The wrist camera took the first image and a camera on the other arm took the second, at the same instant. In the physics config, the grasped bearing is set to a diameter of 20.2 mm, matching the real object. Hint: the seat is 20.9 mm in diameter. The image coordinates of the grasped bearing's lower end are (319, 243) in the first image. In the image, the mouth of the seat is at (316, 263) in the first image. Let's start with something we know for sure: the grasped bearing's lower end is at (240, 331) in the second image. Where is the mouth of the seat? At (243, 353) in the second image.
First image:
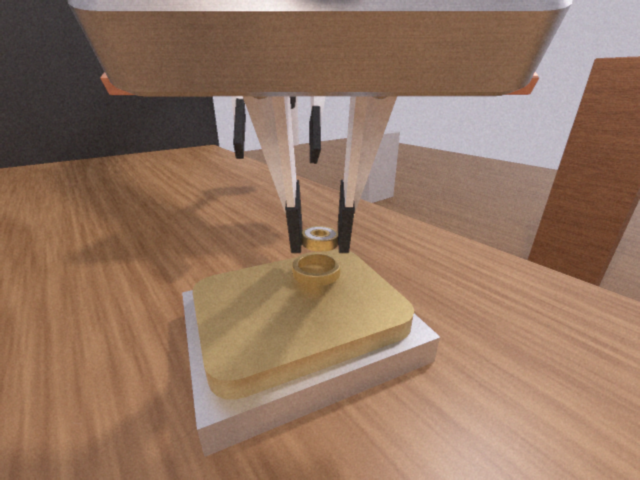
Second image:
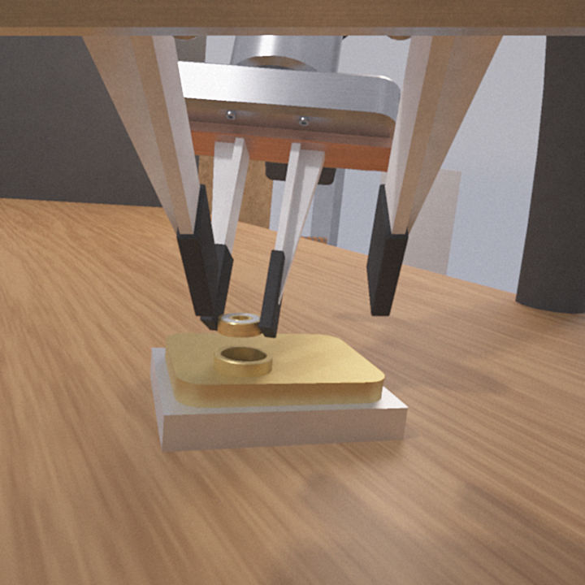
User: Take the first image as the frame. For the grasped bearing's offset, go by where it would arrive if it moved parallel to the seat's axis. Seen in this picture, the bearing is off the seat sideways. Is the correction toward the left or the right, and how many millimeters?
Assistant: Toward the left, 1.8 mm
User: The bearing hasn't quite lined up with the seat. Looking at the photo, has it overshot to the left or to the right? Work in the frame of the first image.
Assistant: It has overshot to the right.
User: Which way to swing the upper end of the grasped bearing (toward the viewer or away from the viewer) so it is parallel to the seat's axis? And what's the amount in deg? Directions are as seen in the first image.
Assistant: 1 degree toward
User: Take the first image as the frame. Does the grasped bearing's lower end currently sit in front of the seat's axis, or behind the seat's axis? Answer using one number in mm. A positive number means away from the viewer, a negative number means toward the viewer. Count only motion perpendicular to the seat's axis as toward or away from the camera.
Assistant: 2.7
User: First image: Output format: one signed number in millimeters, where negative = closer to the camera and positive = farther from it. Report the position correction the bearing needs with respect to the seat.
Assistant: -2.7
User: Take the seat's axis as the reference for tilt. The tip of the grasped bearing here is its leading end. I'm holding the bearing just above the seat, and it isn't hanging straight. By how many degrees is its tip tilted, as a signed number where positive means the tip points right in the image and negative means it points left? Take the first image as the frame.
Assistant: -3°
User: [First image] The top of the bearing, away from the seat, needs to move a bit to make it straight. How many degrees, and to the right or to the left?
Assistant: 3° to the left
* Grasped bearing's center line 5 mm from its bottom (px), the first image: (320, 235)
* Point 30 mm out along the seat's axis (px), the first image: (316, 213)
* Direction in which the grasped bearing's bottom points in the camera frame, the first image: [-0.05, 0.90, 0.43]
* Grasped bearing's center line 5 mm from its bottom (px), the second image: (240, 320)
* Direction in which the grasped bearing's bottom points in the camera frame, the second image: [-0.04, 0.98, 0.21]
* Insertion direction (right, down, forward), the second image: [-0.09, 0.98, 0.19]
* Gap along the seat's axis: 11.1 mm
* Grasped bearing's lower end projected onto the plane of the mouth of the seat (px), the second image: (238, 355)
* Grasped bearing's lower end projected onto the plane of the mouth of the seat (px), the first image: (319, 260)
